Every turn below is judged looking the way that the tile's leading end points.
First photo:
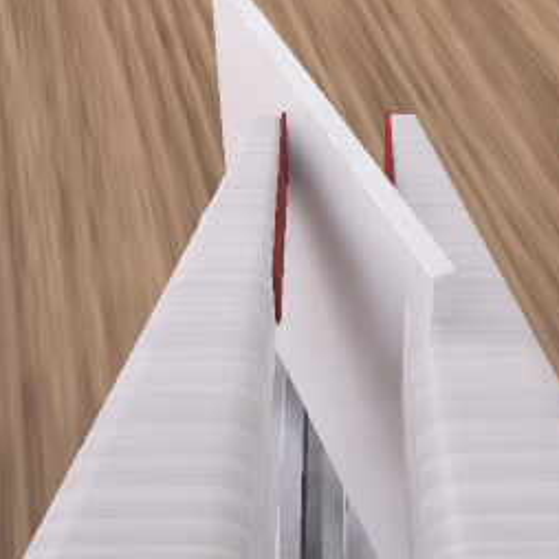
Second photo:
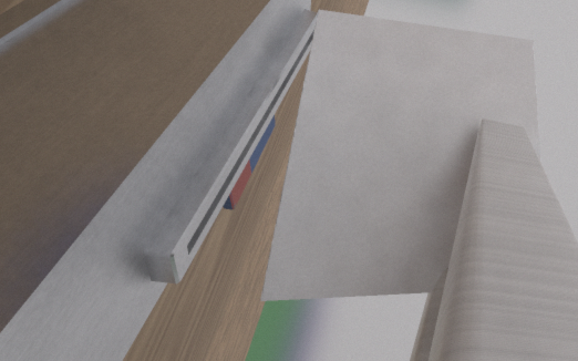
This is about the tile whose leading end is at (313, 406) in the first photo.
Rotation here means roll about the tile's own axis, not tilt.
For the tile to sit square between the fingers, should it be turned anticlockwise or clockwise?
clockwise
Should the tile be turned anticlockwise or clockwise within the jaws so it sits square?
clockwise
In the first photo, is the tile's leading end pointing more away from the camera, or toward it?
away
